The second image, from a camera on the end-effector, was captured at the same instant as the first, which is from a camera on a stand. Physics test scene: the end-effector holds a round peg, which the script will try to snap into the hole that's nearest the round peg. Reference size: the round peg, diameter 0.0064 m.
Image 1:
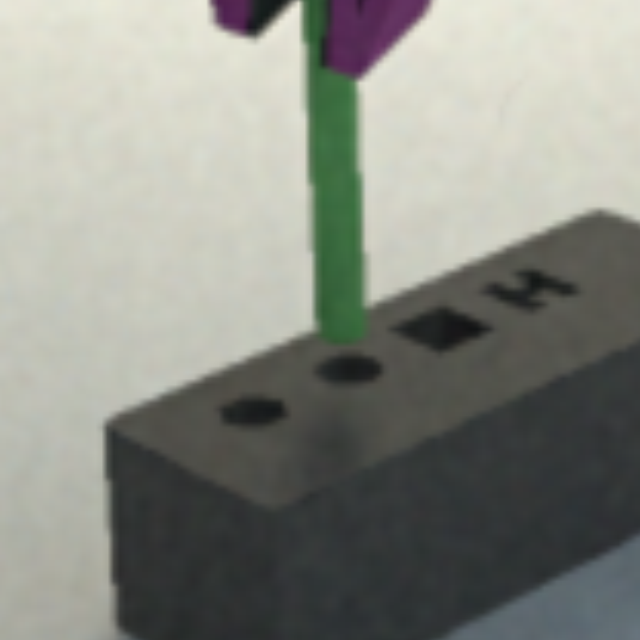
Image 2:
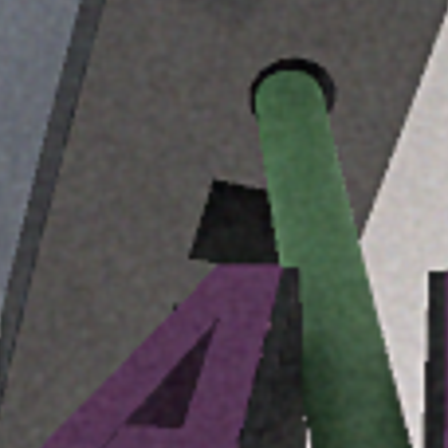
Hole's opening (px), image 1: [349, 369]
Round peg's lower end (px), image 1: [341, 334]
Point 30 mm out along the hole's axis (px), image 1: [342, 149]
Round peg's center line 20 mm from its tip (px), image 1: [335, 188]
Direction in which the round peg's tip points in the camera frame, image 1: [0.04, 0.93, 0.37]
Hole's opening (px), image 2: [292, 96]
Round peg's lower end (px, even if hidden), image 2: [288, 98]
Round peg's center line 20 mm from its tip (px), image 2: [310, 207]
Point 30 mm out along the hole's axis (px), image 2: [328, 269]
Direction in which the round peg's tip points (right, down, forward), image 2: [-0.17, -0.33, 0.93]
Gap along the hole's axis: 6.5 mm
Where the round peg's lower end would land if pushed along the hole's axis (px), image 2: [282, 67]
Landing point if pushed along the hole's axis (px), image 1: [343, 381]
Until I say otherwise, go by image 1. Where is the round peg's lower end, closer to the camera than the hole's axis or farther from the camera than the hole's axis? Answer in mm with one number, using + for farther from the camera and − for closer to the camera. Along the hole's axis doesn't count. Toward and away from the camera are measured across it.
-3.4
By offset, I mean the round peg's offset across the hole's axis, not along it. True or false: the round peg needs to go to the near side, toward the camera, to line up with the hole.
False
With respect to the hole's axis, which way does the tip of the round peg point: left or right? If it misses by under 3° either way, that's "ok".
ok
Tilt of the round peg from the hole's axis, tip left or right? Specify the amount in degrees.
0°
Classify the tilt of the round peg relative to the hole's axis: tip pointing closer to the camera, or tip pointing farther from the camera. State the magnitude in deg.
1° farther
